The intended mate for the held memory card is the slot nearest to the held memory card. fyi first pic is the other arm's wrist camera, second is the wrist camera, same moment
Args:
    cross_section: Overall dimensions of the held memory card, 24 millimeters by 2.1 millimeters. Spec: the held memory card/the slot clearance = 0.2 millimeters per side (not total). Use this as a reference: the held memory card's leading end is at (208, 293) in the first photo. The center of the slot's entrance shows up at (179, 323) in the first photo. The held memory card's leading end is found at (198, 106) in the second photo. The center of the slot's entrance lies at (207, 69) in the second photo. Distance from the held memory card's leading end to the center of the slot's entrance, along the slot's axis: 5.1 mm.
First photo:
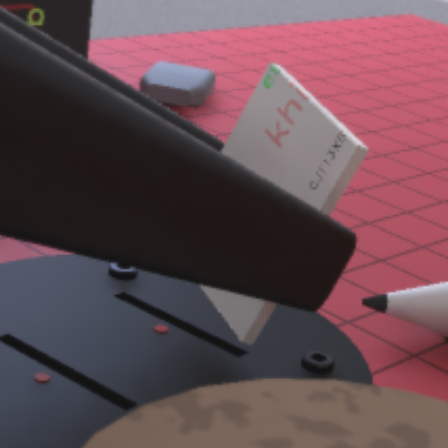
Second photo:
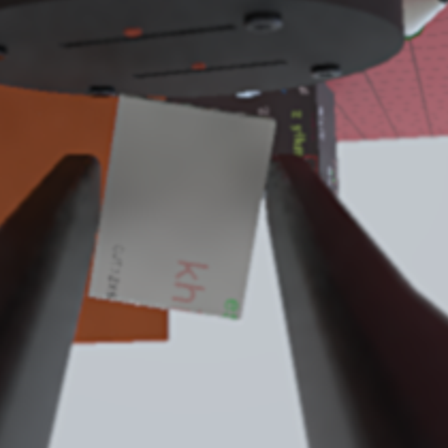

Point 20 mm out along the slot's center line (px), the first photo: (196, 194)
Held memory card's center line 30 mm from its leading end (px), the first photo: (310, 116)
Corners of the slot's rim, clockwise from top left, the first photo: (112, 295), (123, 291), (249, 352), (238, 357)
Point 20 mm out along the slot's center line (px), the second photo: (211, 203)
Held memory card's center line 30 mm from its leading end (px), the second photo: (167, 294)
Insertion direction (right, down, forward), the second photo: [-0.02, -0.98, 0.18]
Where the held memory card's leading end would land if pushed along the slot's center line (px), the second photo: (197, 74)
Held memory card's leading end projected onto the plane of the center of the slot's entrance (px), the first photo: (204, 325)
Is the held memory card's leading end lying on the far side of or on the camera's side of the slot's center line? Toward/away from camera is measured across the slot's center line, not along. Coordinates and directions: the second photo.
Far side
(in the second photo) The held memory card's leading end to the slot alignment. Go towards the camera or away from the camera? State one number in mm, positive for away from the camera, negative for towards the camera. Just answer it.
-3
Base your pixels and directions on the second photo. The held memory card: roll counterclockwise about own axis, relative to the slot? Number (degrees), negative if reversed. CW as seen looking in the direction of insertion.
-21
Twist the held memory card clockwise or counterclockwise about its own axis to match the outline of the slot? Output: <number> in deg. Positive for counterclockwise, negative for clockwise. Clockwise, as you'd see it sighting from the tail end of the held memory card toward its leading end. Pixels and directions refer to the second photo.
21
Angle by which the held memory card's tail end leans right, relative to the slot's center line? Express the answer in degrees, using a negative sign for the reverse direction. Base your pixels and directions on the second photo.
-11
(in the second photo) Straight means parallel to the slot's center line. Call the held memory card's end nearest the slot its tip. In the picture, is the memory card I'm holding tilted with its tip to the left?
No
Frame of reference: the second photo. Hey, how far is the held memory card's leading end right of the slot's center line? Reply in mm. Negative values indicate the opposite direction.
-2
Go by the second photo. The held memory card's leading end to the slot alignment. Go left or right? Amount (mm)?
Right, 2 mm
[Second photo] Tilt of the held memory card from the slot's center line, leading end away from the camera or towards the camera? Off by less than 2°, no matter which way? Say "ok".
Towards
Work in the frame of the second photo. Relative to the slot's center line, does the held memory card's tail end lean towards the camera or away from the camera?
Away
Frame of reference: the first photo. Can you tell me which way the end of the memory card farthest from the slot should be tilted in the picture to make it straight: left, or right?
Left
